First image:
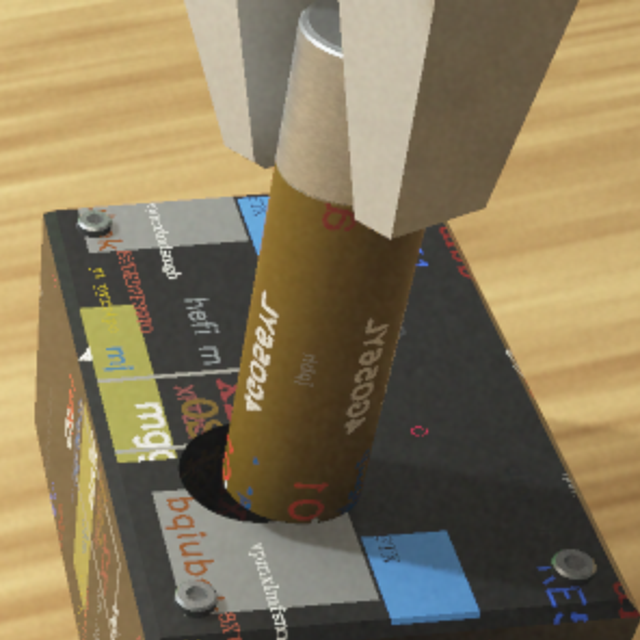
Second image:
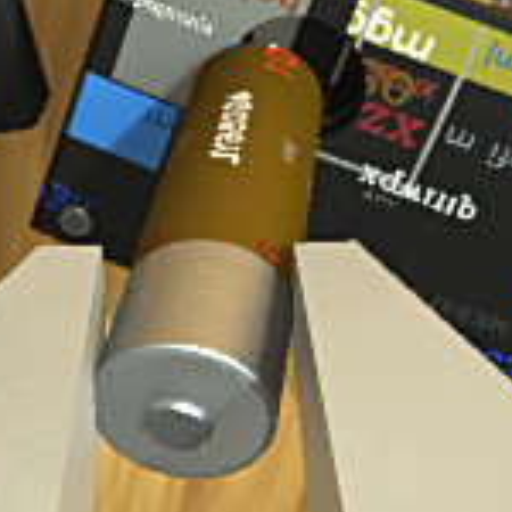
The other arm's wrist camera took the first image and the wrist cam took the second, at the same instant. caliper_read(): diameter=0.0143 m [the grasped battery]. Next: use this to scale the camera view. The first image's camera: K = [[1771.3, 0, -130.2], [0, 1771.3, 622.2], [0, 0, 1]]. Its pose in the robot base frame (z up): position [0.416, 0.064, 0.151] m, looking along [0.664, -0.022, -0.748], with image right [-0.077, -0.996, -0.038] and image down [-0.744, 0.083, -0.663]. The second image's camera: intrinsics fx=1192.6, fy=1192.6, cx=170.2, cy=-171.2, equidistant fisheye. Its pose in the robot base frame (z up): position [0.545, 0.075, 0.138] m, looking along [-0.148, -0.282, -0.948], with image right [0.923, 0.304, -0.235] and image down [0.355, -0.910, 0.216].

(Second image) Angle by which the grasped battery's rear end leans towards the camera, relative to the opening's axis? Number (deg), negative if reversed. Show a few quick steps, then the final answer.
Tip at [257, 98]
50 mm back along its center line: [180, 418]
If it were straight, that would be at [138, 382]
The difference has a component of 20.9 px away from the camera
At about 9.78 px/mm, that's 20.9 / 9.78 = 2.1 mm
Its rear end leans asin(2.1 / 50) = 2° that way, so its tip points towards the camera
So: -2

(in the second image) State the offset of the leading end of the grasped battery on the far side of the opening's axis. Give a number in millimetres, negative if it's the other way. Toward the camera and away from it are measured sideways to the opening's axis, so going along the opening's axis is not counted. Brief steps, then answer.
The second image: tip at [257, 98], opening at [296, 80]
The first image: tip at [291, 482], opening at [251, 471]
Let g be the gap along the axis, d the offset away from the second image's camera, and s the offset to the right in the second image
s ≈ -3.4 mm
In the second image it looks 3.3 mm out along the axis: 0.43 g + 0.9 d + 0.03 s = 3.3
In the first image it looks -0.5 mm out along the axis: 0.73 g + 0.24 d + 0.64 s = -0.5
Solving: g = 1.2 mm, d = 3.2 mm
So: 3.2
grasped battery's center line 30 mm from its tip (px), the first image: [342, 230]
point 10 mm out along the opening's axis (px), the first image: [263, 400]
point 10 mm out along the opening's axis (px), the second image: [283, 120]
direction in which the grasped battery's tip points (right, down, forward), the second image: [0.17, -0.28, 0.94]
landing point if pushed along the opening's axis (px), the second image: [258, 93]
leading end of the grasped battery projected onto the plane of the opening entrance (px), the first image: [289, 490]
